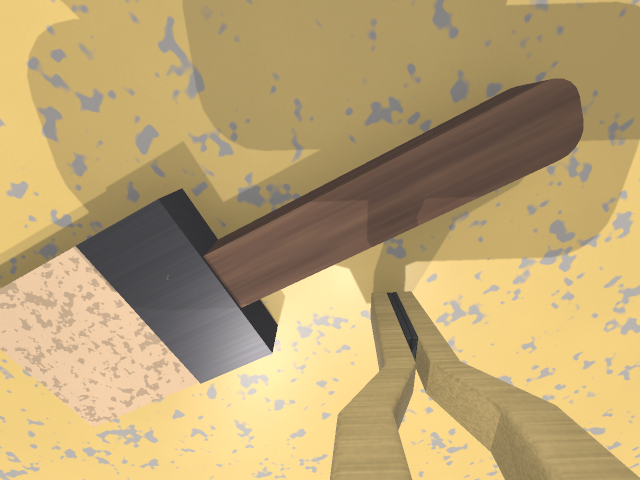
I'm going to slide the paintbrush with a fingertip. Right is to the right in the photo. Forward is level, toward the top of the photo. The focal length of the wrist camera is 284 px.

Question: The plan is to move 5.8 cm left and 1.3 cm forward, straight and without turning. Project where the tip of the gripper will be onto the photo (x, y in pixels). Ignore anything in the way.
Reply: (194, 268)

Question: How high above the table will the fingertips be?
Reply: 0.5 cm

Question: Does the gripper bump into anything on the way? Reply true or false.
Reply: true
